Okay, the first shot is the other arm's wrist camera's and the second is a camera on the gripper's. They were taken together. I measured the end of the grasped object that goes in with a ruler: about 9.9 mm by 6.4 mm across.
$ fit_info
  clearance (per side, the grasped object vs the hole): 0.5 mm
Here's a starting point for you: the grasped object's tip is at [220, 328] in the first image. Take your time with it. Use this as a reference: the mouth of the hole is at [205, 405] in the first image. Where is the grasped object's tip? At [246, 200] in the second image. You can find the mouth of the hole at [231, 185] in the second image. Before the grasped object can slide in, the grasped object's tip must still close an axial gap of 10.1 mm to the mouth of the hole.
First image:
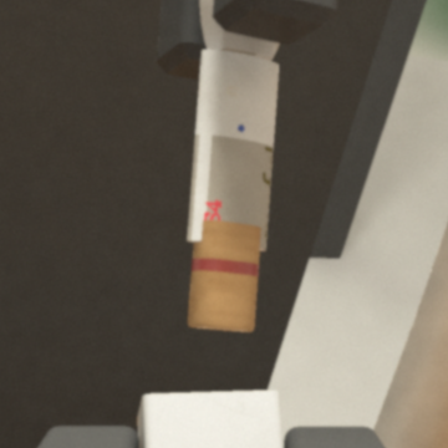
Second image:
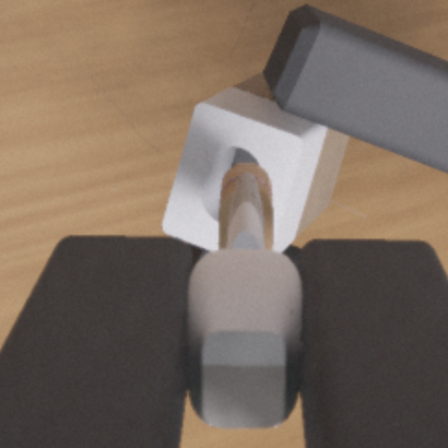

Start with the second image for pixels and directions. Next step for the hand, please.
Swing the grasped object's tail end 17.1° left, pivoting on its tip. Twist it 15.6° clockwise, as seen from its tail end. Move the grasped object 0.005 m left and 0.001 m down in the image. Then push it straight in.
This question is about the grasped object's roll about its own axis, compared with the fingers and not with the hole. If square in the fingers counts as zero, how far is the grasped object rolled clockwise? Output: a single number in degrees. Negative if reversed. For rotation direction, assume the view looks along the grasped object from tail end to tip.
0.0
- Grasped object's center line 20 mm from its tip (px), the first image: [230, 192]
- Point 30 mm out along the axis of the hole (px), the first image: [194, 217]
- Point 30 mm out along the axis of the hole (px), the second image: [150, 244]
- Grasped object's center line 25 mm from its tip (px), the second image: [245, 252]
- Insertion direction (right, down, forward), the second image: [0.29, -0.10, 0.95]
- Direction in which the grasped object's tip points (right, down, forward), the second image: [0.00, -0.09, 1.00]
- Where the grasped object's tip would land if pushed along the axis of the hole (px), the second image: [268, 182]
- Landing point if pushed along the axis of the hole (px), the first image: [225, 397]
